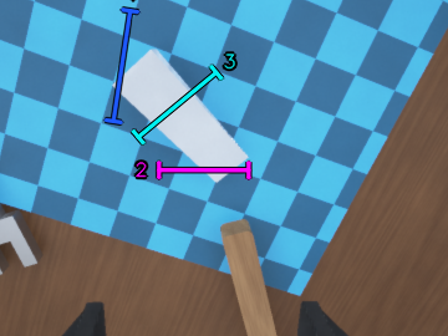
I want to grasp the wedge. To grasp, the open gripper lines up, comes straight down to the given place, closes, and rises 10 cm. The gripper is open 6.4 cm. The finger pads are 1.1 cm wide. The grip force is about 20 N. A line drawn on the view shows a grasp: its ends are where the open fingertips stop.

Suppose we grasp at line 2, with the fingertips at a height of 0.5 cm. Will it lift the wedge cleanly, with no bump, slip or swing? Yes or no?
No
